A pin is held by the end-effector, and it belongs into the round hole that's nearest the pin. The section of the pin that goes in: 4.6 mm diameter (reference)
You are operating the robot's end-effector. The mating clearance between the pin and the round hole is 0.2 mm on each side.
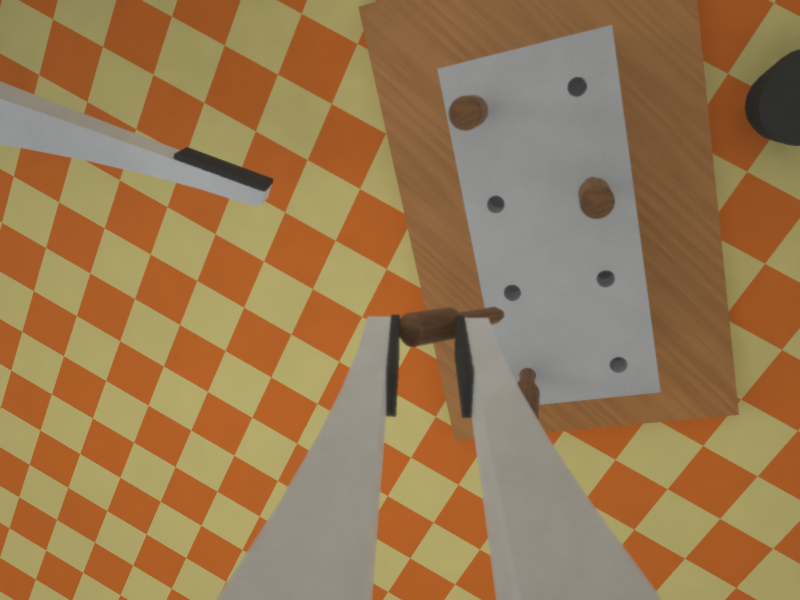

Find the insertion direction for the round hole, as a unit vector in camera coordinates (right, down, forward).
[0.22, -0.30, 0.93]
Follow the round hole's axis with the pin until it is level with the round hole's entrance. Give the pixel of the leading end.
[505, 294]
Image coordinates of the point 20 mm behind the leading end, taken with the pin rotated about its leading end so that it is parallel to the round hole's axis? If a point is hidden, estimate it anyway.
[493, 341]
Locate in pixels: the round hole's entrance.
[512, 292]
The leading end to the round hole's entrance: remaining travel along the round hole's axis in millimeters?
18 mm
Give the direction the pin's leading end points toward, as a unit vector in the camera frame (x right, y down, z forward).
[0.68, -0.08, 0.73]
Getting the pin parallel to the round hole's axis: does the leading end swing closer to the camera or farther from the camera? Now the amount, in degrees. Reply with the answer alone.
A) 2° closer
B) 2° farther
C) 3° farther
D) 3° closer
D
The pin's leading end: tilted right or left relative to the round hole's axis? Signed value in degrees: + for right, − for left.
+31
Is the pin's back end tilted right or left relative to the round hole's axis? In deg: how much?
31° left
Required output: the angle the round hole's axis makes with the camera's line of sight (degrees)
17
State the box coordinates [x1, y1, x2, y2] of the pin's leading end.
[495, 309, 504, 319]
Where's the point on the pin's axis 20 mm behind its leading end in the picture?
[453, 322]
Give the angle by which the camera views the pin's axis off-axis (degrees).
35
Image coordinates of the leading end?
[500, 314]
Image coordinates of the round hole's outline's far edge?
[510, 300]
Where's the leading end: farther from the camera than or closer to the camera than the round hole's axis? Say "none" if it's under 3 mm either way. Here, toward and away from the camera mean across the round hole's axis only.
none
